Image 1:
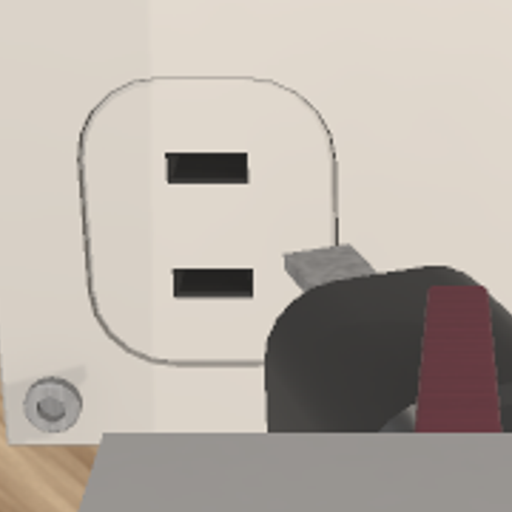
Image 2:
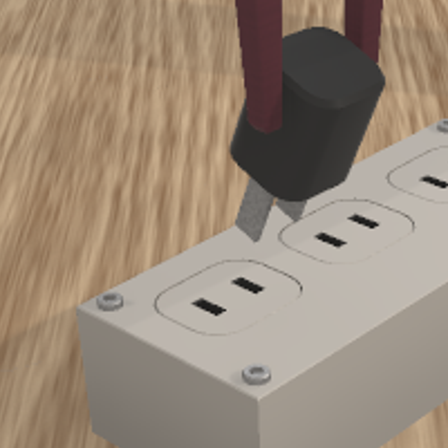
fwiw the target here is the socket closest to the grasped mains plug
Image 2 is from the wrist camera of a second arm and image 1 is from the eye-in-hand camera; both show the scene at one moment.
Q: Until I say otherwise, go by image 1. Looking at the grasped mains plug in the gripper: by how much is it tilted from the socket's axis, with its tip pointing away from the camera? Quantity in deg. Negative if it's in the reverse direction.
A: 7

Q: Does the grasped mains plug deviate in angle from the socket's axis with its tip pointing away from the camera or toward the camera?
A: Away

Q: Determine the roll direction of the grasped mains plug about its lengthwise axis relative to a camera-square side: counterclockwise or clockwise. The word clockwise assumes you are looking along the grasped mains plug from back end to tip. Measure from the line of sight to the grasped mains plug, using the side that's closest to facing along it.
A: Clockwise

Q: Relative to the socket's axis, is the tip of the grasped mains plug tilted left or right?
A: Left

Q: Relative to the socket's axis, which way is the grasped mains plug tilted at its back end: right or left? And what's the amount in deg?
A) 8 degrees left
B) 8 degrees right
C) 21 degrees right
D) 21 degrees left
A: C

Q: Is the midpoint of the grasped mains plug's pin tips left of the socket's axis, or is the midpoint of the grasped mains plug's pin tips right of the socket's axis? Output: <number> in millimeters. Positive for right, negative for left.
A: 11.9

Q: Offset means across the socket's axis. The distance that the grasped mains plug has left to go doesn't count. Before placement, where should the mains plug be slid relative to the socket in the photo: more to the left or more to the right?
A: It should be slid more to the left.

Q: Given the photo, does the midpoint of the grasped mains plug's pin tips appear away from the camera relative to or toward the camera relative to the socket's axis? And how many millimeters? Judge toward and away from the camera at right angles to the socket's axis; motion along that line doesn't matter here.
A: Toward, 3.1 mm

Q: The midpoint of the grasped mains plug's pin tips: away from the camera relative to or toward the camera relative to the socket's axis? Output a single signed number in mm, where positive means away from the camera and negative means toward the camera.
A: -3.1
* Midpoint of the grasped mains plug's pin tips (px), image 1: (318, 318)
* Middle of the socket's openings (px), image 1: (210, 226)
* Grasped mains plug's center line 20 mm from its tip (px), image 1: (393, 409)
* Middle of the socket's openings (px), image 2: (228, 296)
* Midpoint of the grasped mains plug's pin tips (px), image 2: (266, 223)
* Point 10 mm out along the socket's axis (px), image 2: (226, 256)
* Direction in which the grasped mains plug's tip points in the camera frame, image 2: [-0.30, 0.58, 0.76]
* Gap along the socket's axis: 22.2 mm
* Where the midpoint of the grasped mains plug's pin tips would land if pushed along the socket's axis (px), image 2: (269, 313)
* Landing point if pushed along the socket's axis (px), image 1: (331, 222)

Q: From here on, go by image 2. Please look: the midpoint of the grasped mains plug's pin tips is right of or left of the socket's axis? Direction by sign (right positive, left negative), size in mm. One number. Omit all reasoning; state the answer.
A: 9.1

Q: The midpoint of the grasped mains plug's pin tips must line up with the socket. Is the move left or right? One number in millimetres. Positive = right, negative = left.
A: -9.1
